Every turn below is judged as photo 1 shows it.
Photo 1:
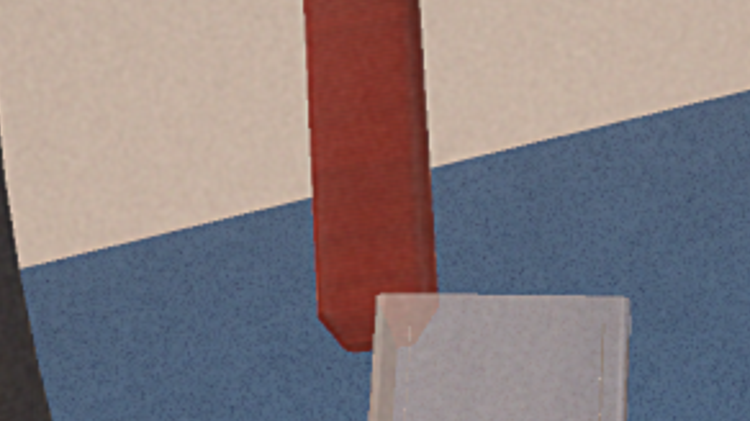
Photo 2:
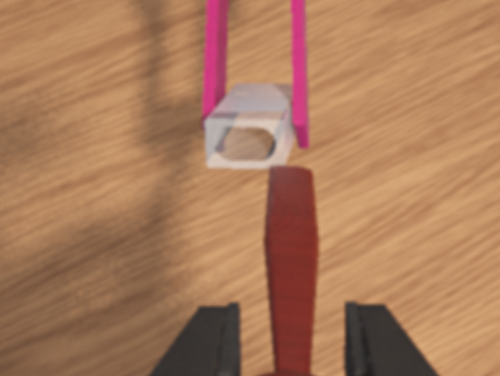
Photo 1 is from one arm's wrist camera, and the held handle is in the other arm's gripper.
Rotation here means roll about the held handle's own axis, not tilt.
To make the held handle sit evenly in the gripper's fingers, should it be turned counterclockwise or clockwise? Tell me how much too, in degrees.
Clockwise, 6°
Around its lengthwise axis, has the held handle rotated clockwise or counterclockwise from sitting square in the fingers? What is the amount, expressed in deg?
Counterclockwise, 6°
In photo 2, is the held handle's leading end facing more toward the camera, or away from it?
Away
